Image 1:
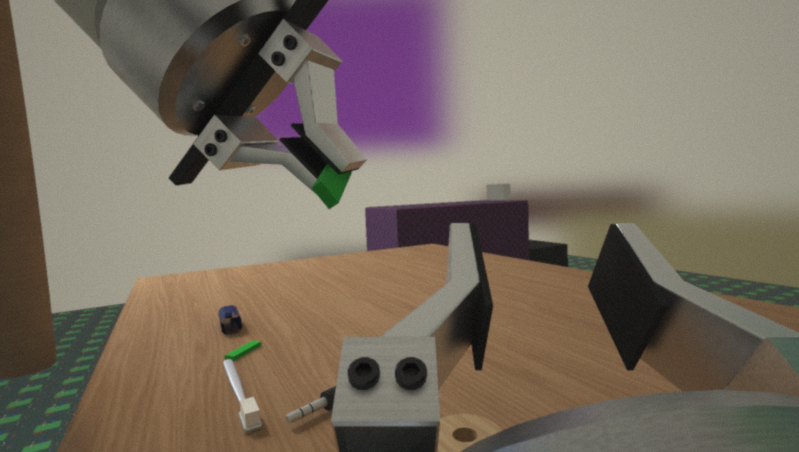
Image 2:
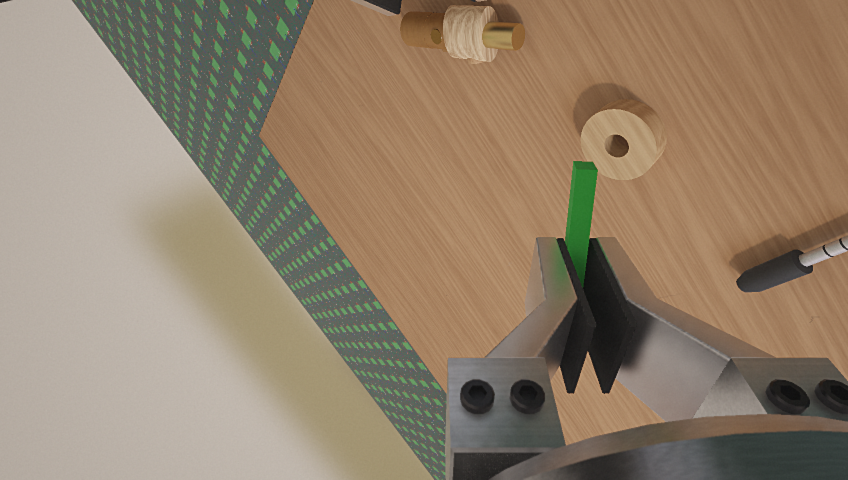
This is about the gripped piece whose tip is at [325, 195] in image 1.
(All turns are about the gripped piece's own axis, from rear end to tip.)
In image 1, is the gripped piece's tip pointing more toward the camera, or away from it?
Toward

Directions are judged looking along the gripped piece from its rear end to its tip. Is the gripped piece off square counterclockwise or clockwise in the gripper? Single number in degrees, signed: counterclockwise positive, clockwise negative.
+13
